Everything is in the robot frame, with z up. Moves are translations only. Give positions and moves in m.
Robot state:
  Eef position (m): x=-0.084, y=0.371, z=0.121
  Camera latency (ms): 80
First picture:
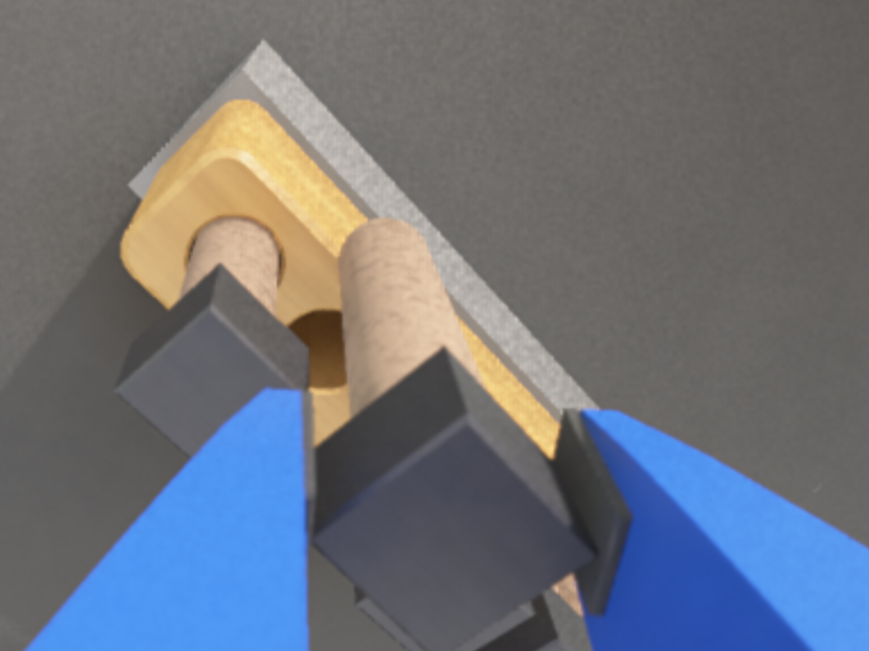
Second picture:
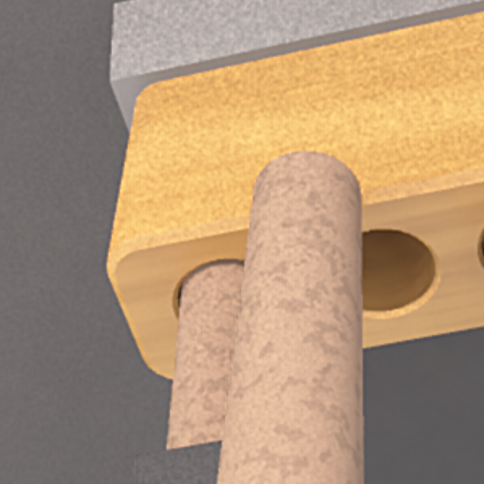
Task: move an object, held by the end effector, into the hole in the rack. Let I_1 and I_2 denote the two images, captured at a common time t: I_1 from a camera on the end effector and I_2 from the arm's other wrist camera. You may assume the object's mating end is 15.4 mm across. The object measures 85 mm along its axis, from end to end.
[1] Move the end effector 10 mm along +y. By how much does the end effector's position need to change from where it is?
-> x=0.000, y=0.010, z=0.000
